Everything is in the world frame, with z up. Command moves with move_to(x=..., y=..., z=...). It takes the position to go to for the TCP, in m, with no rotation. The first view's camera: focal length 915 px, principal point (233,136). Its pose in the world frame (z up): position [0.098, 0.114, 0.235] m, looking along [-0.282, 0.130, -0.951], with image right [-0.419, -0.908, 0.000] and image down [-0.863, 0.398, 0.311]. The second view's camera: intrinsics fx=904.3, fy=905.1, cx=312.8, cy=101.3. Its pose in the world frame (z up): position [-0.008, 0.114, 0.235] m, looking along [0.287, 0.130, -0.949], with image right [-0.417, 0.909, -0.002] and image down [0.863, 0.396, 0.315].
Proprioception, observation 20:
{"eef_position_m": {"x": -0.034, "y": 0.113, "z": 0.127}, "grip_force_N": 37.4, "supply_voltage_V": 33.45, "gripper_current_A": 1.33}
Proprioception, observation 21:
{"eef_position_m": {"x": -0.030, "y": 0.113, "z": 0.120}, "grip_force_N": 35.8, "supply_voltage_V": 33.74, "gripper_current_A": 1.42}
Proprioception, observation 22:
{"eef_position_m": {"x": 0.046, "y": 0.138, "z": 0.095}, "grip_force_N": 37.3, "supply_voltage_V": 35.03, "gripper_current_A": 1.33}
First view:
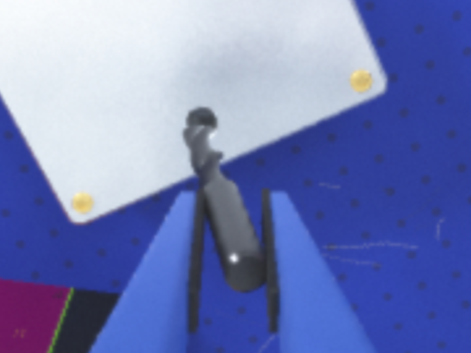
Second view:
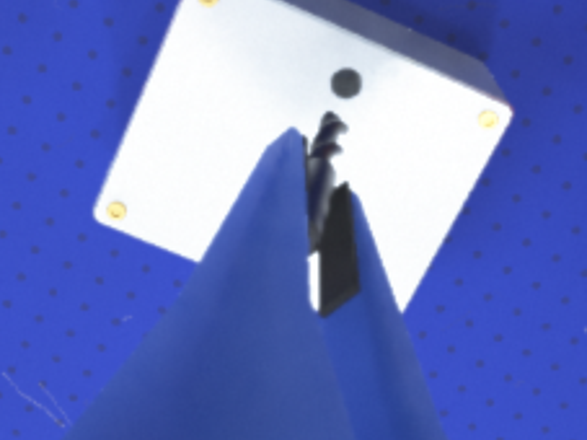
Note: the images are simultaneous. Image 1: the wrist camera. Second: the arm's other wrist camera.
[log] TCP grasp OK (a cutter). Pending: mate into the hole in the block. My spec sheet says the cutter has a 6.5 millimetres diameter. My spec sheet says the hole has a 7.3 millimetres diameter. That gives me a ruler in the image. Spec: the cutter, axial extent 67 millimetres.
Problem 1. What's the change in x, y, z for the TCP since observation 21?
{"x": 0.076, "y": 0.025, "z": -0.025}
